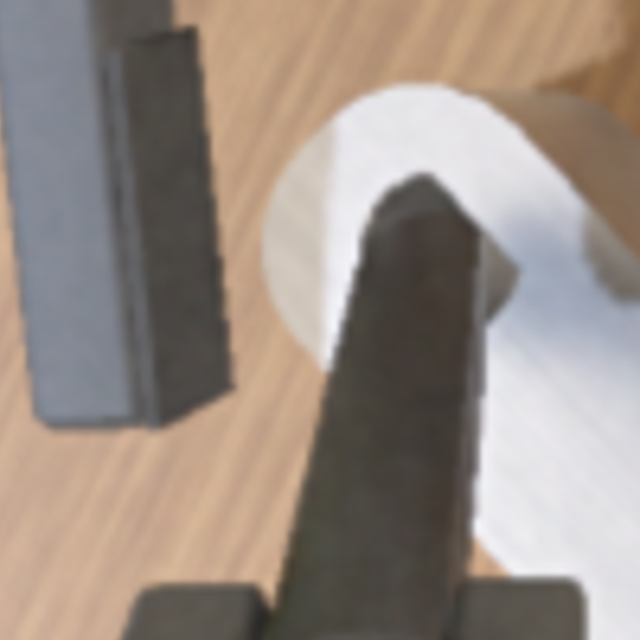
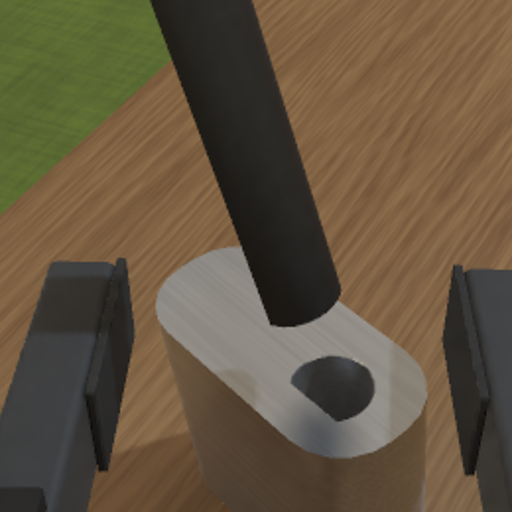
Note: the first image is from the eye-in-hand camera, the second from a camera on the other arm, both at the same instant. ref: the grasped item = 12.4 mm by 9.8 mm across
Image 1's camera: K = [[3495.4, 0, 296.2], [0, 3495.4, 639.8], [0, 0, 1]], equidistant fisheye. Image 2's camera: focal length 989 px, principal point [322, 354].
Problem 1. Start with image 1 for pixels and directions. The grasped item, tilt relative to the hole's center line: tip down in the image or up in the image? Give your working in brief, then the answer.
Tip at [435, 294]
50 mm back along its center line: [406, 501]
If it were straight, that would be at [225, 335]
The difference has a component of 164.5 px down in the image
At about 17.13 px/mm, that's 164.5 / 17.13 = 9.6 mm
Its back end leans asin(9.6 / 50) = 11° that way, so its tip points up in the image
So: up
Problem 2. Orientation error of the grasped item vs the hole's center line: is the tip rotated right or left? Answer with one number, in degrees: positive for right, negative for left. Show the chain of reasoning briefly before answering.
Tip at [435, 294]
50 mm back along its center line: [406, 501]
If it were straight, that would be at [225, 335]
The difference has a component of 170.9 px right
At about 16.53 px/mm, that's 170.9 / 16.53 = 10.3 mm
Its back end leans asin(10.3 / 50) = 12° that way, so its tip points left
So: -12
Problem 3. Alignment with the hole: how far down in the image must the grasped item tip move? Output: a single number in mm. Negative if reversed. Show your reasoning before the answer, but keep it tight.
Tip at [435, 294], hole at [440, 253]
Gap along the axis ≈ 16.0 mm
Pushed straight in, it lands at [486, 284]
Its miss has a component of 30.3 px down in the image
Scale that way ≈ 13.06 px/mm
Offset = 30.3 / 13.06 = 2.3 mm
So: -2.3
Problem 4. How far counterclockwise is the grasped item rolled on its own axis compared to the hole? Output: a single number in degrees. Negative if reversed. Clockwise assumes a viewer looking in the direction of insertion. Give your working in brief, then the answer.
Across its tip, its midline runs from [377, 296] to [494, 293]
Matched to the hole, that would run from [394, 334] to [477, 254]
So it's rolled about 43° clockwise
So: -43
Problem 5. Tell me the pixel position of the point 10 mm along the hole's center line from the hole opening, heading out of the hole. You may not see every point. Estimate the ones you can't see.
[407, 258]
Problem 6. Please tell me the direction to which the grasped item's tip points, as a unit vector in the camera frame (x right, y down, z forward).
[0.07, -0.34, 0.94]
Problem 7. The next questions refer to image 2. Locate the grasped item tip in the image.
[299, 302]
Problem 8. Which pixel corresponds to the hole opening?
[331, 387]
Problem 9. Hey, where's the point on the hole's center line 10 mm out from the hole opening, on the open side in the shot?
[327, 343]
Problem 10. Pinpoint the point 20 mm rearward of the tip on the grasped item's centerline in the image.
[256, 177]
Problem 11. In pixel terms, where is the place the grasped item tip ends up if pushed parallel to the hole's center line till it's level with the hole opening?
[308, 376]
